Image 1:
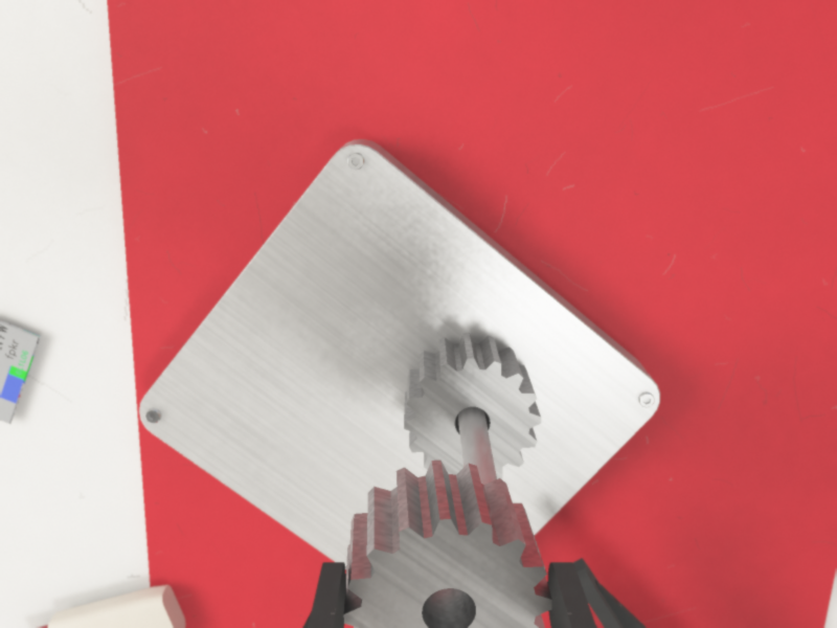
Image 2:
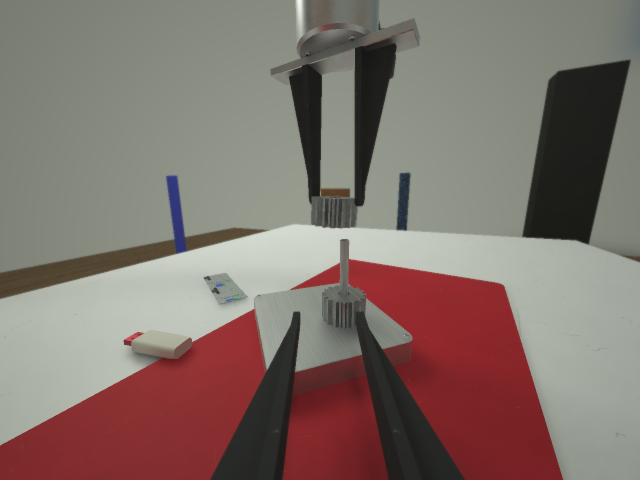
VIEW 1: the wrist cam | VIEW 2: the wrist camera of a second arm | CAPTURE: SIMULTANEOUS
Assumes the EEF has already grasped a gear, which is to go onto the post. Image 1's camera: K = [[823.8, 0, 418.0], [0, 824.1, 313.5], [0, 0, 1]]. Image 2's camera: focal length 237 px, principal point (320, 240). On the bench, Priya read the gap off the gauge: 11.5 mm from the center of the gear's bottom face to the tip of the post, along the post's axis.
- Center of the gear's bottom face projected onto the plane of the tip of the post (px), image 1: (438, 513)
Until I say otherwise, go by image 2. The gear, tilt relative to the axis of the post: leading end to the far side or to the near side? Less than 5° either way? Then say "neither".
neither
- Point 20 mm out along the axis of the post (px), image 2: (345, 214)
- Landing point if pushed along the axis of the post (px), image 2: (333, 238)
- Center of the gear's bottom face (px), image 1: (439, 542)
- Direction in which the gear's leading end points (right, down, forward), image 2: [-0.03, 0.97, 0.23]
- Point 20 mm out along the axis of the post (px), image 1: (494, 567)
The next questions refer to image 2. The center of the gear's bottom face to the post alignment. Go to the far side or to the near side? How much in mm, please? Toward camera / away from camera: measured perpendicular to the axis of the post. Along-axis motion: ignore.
4.5 mm to the near side
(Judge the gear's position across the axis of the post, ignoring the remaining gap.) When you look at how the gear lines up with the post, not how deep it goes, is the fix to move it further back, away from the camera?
No
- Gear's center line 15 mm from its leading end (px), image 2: (334, 205)
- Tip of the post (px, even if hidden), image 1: (486, 513)
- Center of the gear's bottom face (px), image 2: (333, 224)
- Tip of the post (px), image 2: (344, 239)
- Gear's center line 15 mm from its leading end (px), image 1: (445, 588)
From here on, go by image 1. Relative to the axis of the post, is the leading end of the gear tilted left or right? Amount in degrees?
3° left
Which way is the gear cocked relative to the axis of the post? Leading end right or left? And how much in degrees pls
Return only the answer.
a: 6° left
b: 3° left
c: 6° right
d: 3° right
b
